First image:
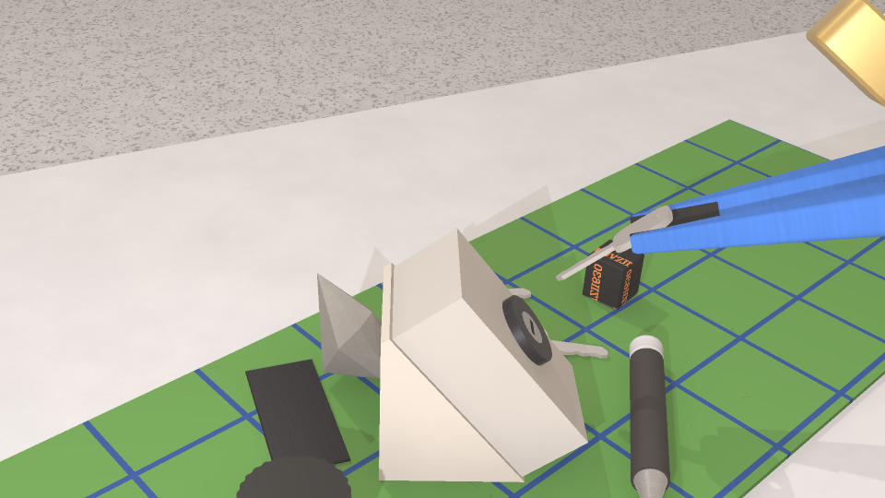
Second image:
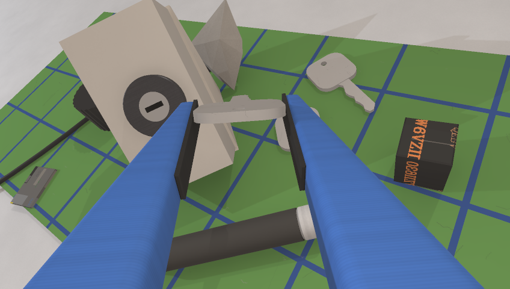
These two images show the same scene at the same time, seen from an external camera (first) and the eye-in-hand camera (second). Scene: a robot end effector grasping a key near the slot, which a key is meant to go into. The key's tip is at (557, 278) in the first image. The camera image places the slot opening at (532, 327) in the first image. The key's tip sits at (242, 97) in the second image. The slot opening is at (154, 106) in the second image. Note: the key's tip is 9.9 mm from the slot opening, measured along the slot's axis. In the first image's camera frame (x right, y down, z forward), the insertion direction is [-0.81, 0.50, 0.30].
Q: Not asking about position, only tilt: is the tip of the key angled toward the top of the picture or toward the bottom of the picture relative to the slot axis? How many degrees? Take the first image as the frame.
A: 0°

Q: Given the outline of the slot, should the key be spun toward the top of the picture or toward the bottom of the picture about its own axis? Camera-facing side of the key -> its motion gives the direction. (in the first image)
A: Down

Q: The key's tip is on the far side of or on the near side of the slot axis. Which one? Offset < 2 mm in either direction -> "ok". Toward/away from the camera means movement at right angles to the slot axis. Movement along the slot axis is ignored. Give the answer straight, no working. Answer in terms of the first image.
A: Far side

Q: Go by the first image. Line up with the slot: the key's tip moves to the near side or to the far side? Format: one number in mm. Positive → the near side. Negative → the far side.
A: 42.1
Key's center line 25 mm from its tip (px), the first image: (605, 250)
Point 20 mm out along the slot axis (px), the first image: (574, 303)
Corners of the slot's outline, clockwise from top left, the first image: (529, 318), (532, 322), (535, 336), (531, 332)
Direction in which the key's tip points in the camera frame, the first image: [-0.81, 0.50, 0.30]
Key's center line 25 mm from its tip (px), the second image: (241, 103)
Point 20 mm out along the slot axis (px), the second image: (140, 112)
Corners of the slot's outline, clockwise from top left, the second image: (144, 108), (161, 100), (163, 105), (147, 113)
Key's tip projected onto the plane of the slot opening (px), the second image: (243, 95)
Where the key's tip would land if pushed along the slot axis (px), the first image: (538, 289)
